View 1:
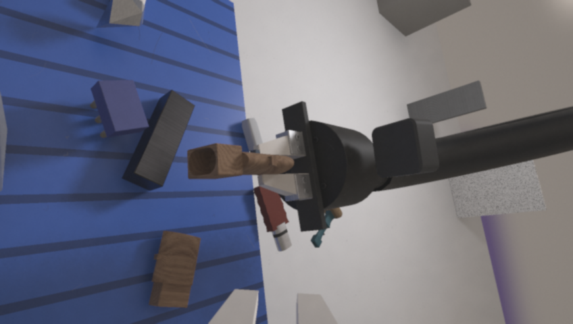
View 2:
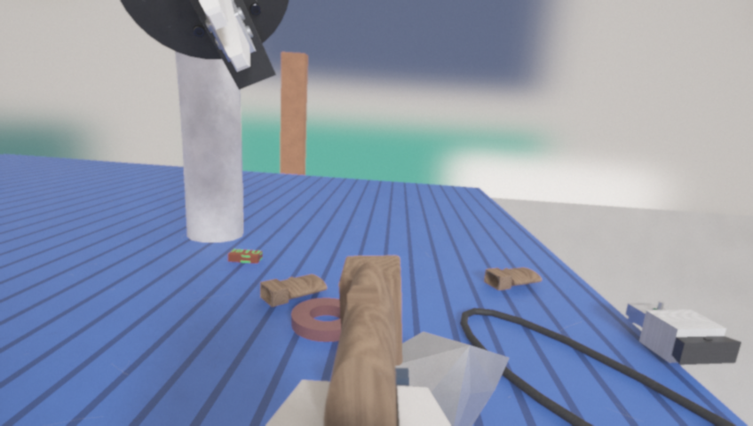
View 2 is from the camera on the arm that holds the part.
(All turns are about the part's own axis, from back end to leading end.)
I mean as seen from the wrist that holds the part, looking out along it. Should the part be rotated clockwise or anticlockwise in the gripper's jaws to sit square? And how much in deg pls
clockwise, 5 degrees
